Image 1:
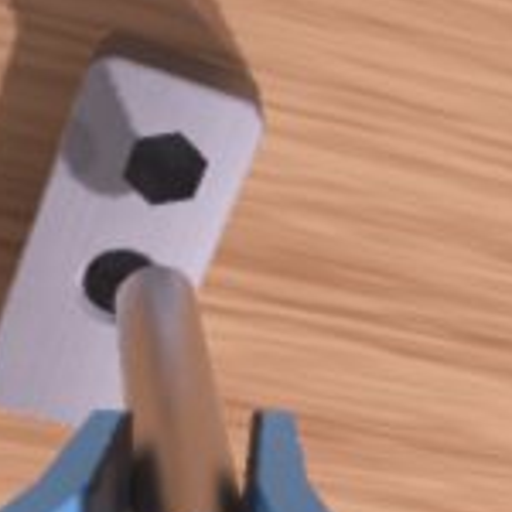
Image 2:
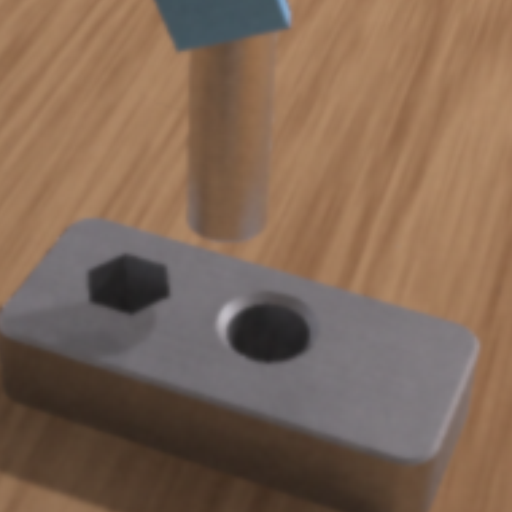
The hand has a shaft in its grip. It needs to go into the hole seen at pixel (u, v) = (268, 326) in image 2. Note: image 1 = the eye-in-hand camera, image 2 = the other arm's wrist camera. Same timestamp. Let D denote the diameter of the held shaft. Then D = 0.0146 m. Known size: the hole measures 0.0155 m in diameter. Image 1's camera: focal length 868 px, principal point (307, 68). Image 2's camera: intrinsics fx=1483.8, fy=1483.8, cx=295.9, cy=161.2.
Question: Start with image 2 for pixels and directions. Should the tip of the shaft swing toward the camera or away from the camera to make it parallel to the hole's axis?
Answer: Away

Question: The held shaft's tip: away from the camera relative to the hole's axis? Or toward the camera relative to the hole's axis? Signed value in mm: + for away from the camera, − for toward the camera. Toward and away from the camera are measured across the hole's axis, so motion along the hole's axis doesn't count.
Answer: +8.6
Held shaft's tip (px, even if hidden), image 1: (155, 297)
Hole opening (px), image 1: (119, 286)
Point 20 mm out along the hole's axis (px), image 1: (108, 347)
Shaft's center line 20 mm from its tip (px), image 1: (165, 365)
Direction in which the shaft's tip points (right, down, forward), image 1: [-0.24, -0.32, 0.92]
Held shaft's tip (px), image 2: (227, 223)
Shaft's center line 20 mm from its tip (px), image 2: (230, 125)
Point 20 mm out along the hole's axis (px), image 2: (272, 242)
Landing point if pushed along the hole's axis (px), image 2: (225, 292)
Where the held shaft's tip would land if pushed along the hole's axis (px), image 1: (160, 250)
